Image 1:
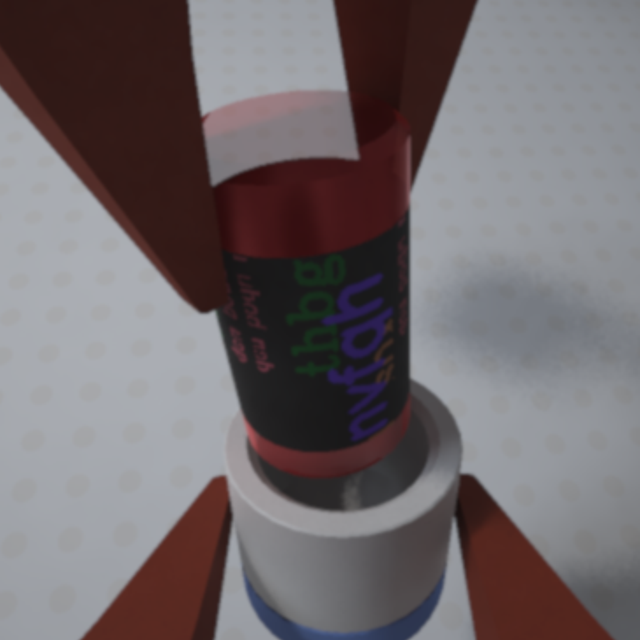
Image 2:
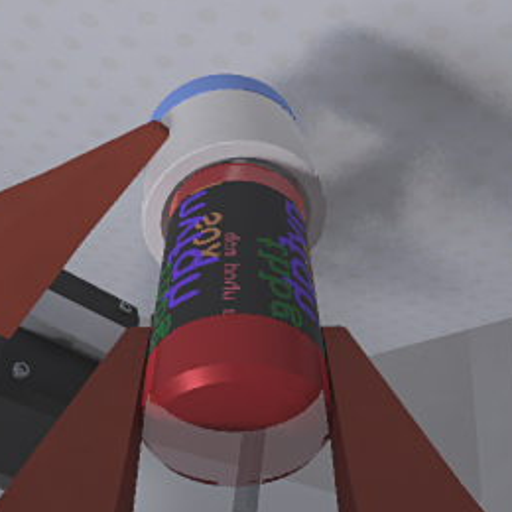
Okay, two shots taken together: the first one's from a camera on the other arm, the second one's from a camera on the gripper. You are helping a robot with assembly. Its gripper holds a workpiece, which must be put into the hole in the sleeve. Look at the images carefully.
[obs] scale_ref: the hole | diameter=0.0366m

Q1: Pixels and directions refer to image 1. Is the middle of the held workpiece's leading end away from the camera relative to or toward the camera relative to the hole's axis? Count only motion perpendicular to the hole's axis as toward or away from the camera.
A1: away

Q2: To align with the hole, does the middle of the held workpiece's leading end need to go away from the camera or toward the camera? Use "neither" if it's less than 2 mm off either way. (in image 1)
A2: toward

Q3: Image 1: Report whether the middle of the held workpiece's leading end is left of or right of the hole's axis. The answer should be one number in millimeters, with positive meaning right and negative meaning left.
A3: -3.0

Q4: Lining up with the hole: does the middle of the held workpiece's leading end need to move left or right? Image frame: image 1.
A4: right

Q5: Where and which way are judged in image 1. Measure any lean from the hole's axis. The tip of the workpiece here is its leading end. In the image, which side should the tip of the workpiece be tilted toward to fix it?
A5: Left

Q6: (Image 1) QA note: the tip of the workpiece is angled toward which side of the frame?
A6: Right

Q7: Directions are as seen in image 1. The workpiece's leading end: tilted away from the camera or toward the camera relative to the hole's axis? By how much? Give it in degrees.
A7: away, 6 degrees

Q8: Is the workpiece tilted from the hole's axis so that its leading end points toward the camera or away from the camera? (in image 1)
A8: away
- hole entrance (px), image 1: [343, 433]
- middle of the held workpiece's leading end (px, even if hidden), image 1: [328, 415]
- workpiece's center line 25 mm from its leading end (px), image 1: [317, 324]
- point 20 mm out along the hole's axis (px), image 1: [342, 356]
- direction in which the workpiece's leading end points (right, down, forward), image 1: [0.07, 0.80, 0.60]
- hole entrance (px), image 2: [236, 221]
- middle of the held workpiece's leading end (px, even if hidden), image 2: [237, 213]
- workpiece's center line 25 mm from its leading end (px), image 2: [236, 282]
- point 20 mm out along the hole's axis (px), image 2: [246, 271]
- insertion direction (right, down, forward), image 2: [-0.14, -0.49, 0.86]
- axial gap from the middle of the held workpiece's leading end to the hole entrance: 2.4 mm
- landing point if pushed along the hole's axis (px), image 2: [236, 208]
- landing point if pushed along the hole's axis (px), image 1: [328, 423]

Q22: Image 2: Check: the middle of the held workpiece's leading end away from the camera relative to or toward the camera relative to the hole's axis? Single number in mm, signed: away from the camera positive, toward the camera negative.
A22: -4.3
